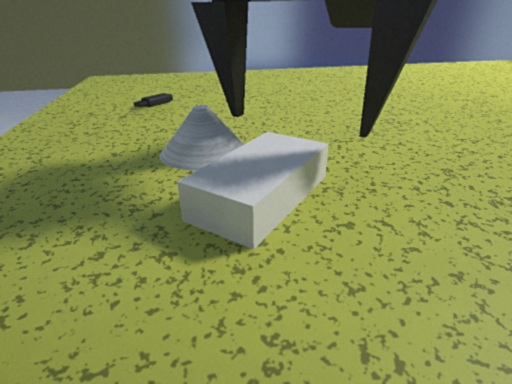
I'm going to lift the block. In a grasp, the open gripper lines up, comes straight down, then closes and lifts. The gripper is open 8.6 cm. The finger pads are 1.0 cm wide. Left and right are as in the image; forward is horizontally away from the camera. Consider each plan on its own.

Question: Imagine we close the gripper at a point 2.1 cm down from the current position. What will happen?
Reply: It's held firmly, and lifts cleanly.

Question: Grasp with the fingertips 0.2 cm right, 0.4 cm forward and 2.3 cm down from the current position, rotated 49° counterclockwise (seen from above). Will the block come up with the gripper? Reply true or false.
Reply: false

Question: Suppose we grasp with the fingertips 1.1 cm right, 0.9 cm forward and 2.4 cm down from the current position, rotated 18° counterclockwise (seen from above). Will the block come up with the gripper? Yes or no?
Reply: No
